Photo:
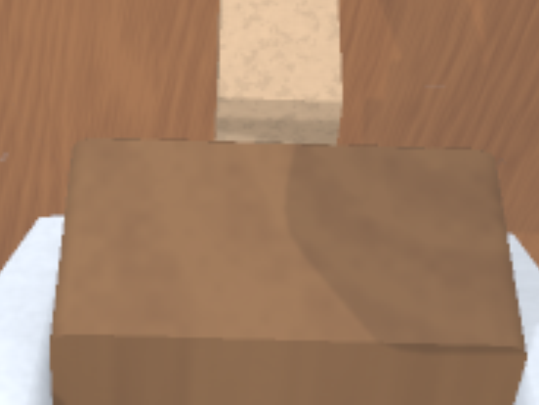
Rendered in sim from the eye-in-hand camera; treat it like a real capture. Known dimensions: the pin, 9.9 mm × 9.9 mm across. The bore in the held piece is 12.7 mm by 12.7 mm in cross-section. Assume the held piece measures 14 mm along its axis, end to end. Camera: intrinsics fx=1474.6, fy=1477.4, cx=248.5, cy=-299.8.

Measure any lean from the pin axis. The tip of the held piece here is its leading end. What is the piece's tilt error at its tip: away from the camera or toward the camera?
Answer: The tip is off by 3° away from the camera.
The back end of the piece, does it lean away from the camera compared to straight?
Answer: No
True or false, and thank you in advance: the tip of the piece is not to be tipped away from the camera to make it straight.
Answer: True
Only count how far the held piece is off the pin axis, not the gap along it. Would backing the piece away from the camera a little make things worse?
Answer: No
